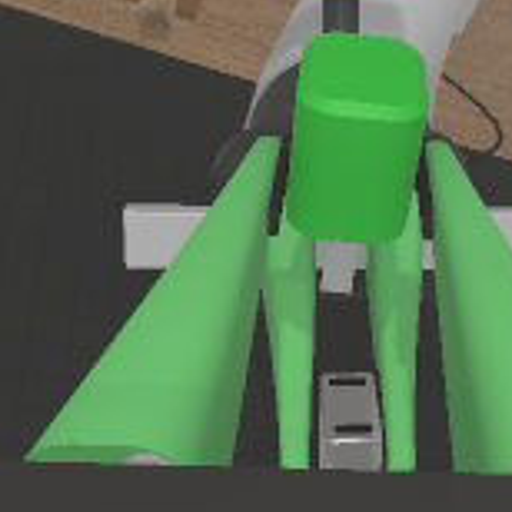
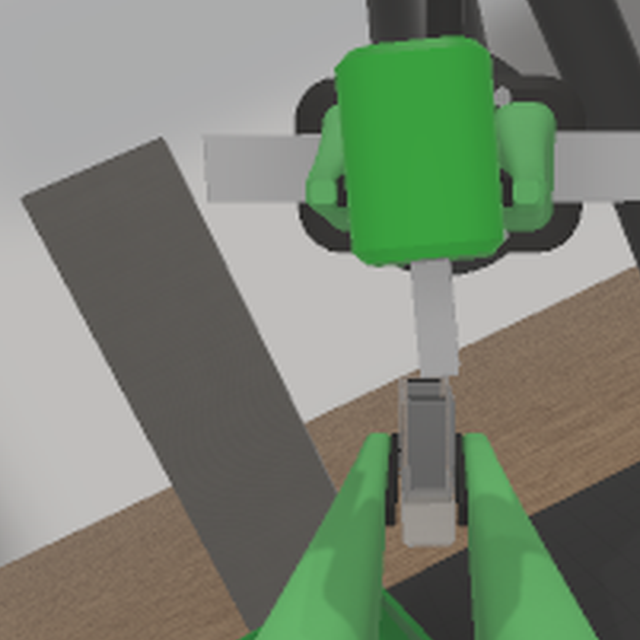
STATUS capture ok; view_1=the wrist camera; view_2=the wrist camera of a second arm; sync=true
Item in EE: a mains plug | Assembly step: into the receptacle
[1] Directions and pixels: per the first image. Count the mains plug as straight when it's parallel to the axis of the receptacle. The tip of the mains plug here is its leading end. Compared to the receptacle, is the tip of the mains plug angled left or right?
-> Left.
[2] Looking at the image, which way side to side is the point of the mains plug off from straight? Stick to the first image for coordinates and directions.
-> Left
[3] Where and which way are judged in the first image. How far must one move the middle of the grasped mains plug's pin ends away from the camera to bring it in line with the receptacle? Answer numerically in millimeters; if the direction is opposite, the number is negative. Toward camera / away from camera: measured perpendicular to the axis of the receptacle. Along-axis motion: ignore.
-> -28.3
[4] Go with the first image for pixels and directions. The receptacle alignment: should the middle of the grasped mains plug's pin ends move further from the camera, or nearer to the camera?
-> nearer
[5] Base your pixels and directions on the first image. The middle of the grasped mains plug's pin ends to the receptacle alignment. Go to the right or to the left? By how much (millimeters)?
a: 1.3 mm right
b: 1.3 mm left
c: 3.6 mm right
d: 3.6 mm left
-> c
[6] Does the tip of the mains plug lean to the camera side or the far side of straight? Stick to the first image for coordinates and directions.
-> It leans to the far side, by 10°.
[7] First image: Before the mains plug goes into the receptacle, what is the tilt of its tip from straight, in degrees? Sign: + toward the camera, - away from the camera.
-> -10°
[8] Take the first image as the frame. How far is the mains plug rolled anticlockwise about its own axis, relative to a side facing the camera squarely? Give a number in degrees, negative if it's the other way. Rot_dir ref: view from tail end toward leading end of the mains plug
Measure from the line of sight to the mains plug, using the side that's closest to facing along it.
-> 3
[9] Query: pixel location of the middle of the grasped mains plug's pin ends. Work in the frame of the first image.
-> [336, 269]
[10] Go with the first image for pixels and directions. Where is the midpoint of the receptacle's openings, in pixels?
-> [350, 404]
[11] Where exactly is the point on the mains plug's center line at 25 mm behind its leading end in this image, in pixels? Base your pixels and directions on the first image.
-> [349, 176]
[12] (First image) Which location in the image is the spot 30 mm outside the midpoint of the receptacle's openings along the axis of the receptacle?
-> [355, 268]
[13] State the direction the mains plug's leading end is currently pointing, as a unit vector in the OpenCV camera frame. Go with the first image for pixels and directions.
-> [-0.12, 0.87, 0.49]
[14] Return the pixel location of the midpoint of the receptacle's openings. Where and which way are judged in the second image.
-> [425, 388]
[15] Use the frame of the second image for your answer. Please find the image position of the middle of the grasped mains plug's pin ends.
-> [441, 373]
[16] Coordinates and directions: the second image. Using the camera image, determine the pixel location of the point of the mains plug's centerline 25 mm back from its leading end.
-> [428, 223]
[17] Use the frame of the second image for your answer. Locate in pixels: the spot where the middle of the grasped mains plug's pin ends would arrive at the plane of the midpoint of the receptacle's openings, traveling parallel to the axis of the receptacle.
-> [441, 434]
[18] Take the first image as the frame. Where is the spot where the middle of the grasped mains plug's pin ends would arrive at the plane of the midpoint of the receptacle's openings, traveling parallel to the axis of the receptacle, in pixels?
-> [335, 313]
